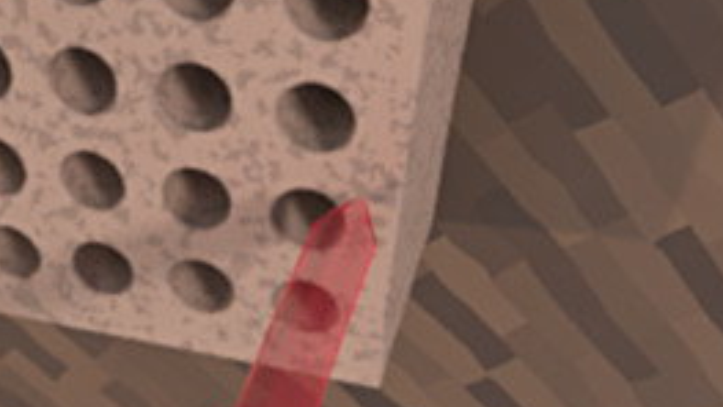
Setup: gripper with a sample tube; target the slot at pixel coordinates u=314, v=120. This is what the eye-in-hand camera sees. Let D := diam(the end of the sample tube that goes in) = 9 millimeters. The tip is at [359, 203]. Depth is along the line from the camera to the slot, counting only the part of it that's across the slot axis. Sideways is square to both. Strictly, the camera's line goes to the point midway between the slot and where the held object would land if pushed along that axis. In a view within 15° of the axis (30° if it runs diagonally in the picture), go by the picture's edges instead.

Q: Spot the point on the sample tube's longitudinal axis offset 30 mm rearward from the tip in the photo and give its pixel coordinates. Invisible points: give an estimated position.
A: [297, 356]

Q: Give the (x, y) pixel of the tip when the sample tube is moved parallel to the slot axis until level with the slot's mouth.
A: [362, 195]

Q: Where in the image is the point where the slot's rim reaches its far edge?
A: [300, 150]

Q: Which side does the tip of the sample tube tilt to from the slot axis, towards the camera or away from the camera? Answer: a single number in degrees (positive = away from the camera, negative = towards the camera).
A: 0

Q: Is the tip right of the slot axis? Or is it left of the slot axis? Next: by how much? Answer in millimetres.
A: right, 10.7 mm

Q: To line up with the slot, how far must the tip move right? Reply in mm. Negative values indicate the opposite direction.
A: -10.7

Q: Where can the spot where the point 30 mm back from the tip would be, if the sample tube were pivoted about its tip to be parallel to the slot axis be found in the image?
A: [297, 356]

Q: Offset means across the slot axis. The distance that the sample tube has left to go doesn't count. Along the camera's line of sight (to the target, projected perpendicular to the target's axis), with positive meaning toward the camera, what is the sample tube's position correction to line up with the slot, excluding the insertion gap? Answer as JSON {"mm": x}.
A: {"mm": 8.2}

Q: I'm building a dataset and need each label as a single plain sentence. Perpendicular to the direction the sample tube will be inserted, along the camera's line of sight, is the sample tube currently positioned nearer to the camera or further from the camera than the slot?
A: It is positioned further from the camera.
